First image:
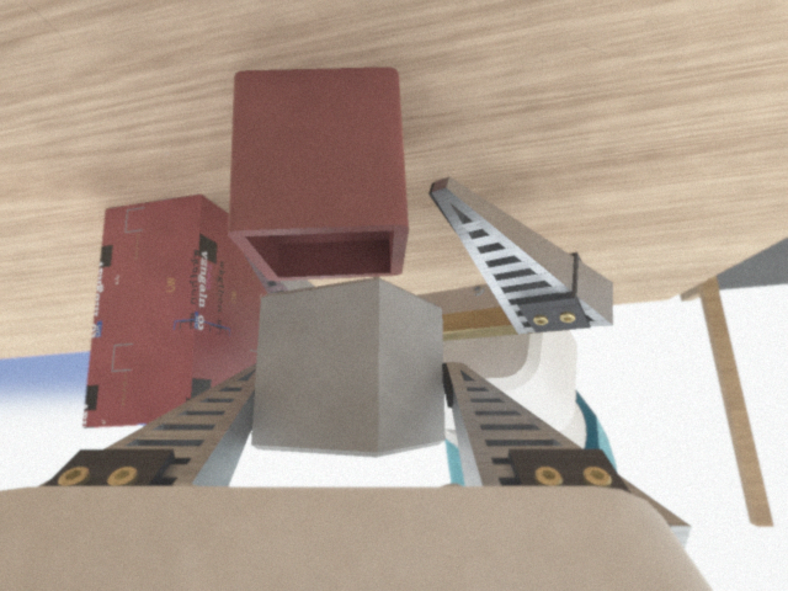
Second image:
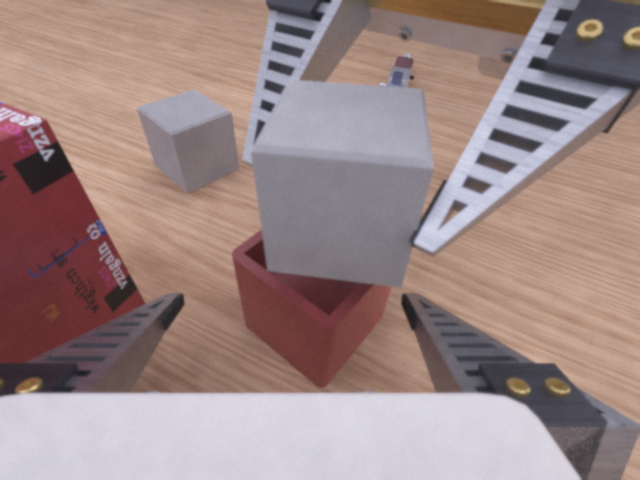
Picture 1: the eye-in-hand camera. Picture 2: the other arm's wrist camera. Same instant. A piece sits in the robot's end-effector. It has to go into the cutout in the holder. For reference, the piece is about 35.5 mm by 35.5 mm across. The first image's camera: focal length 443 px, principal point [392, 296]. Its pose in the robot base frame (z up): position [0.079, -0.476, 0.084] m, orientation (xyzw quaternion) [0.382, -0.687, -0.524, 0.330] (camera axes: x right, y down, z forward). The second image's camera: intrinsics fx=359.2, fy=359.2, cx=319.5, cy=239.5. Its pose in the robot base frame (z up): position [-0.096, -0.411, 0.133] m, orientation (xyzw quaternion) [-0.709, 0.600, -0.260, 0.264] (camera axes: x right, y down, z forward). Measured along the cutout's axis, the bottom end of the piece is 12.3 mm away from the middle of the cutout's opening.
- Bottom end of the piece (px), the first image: [356, 299]
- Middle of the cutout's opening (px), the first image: [328, 257]

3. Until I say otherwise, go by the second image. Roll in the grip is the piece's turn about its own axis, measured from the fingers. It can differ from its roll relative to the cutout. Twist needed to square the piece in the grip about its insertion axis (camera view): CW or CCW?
CW

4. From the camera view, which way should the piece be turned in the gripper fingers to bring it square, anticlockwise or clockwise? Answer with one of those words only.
clockwise
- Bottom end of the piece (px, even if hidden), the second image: [340, 236]
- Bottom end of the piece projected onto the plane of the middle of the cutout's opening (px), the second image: [336, 262]

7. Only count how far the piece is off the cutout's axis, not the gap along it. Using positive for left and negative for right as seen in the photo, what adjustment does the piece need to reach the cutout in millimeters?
+6 mm
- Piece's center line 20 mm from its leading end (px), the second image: [344, 181]
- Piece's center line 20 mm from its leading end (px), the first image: [355, 373]

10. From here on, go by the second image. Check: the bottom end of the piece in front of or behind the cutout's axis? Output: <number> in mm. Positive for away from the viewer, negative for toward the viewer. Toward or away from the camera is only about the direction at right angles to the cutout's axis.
-5
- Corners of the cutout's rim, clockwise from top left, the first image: [244, 236], [394, 230], [391, 273], [278, 277]
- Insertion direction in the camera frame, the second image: [-0.05, 0.69, 0.73]

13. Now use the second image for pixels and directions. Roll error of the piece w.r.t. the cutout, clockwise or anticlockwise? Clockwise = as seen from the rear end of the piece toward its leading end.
Anticlockwise

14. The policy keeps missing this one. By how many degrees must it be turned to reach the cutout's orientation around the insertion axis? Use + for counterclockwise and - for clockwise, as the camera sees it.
-30°
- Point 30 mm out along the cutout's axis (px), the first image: [330, 365]
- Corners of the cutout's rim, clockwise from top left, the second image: [243, 253], [313, 200], [393, 247], [329, 315]
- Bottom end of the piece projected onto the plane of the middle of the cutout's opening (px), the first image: [355, 256]
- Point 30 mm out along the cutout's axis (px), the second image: [325, 177]
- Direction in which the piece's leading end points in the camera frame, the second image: [-0.01, 0.71, 0.70]
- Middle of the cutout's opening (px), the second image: [320, 250]
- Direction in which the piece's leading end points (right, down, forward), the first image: [0.00, -0.97, 0.23]

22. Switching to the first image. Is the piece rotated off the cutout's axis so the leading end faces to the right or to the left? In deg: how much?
Right, 3°

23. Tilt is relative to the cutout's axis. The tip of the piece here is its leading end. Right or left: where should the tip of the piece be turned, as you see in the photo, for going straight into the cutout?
left
